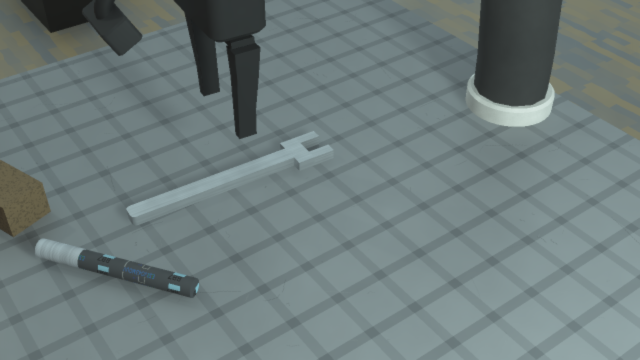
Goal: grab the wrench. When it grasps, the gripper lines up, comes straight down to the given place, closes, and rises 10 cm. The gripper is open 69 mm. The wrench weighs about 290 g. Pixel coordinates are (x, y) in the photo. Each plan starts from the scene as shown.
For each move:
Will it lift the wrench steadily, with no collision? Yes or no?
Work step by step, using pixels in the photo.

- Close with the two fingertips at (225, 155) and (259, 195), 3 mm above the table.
Way in: clear.
The fingers overlap it by 7 mm from their tips.
Width at the pads: 16 mm
Once gripped, the pads press on it head-on.
Weight: about 290 g
Center of mass: (241, 175), 2 mm horizontally from the middle of where it's gripped
The pads can hold that.
Answer: Yes

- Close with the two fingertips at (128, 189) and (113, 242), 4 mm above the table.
Way in: clear.
The fingers overlap it by 6 mm from their tips.
They meet a corner or a slope.
That's too steep for friction to hold.
Answer: No

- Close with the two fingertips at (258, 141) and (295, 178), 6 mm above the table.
Way in: clear.
The fingers overlap it by 4 mm from their tips.
Width at the pads: 16 mm
Once gripped, the pads press on it head-on.
Weight: about 290 g
Center of mass: (241, 175), 39 mm horizontally from the middle of where it's gripped
The pads can hold that.
Answer: Yes

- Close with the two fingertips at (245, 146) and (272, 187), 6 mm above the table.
Way in: clear.
The fingers overlap it by 4 mm from their tips.
Width at the pads: 18 mm
Once gripped, the pads press on it head-on.
Weight: about 290 g
Center of mass: (241, 175), 19 mm horizontally from the middle of where it's gripped
The pads can hold that.
Answer: Yes

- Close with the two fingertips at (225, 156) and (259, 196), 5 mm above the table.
Way in: clear.
The fingers overlap it by 5 mm from their tips.
Width at the pads: 16 mm
Once gripped, the pads press on it head-on.
Weight: about 290 g
Center of mass: (241, 175), 0 mm horizontally from the middle of where it's gripped
The pads can hold that.
Answer: Yes

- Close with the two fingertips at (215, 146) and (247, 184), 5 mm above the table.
Way in: clear.
The fingers overlap it by 5 mm from their tips.
Width at the pads: 16 mm
Once gripped, the pads press on it head-on.
Weight: about 290 g
Center of mass: (241, 175), 1 mm horizontally from the middle of where it's gripped
The pads can hold that.
Answer: Yes

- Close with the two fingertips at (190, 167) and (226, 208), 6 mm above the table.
Way in: clear.
The fingers overlap it by 4 mm from their tips.
Width at the pads: 16 mm
Once gripped, the pads press on it head-on.
Weight: about 290 g
Center of mass: (241, 175), 34 mm horizontally from the middle of where it's gripped
The pads can hold that.
Answer: Yes
